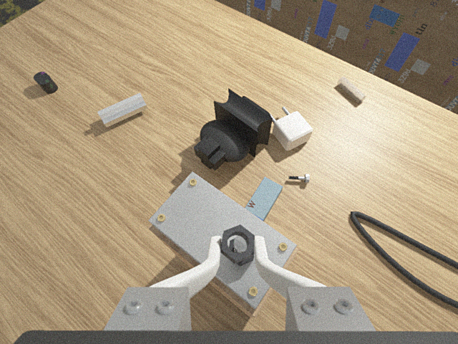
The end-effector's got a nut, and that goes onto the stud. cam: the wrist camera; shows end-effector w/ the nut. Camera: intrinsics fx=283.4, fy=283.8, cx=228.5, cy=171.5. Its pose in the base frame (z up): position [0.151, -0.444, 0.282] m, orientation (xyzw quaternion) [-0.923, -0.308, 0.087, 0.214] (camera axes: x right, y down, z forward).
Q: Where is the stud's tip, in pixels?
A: (242, 242)

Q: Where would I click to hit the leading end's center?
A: (236, 245)

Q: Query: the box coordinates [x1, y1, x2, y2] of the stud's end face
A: [233, 234, 250, 251]

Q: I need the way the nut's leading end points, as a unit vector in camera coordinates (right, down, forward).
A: [-0.09, 0.44, 0.89]

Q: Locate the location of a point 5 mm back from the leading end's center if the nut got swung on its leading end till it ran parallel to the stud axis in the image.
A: (236, 243)

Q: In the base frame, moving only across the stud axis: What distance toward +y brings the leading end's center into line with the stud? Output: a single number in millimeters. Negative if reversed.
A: 4

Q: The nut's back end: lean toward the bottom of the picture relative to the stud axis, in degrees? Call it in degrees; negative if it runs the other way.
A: 0

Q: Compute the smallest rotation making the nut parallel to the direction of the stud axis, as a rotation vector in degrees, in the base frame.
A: [4, -6, 0]

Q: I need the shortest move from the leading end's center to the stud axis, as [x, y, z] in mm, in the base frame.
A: [0.0, 4.3, 0.0]

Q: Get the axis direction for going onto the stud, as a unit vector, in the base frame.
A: [0.00, 0.00, -1.00]

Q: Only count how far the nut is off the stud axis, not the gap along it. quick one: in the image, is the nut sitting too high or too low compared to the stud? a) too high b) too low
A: b

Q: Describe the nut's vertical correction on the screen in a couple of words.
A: Move it up
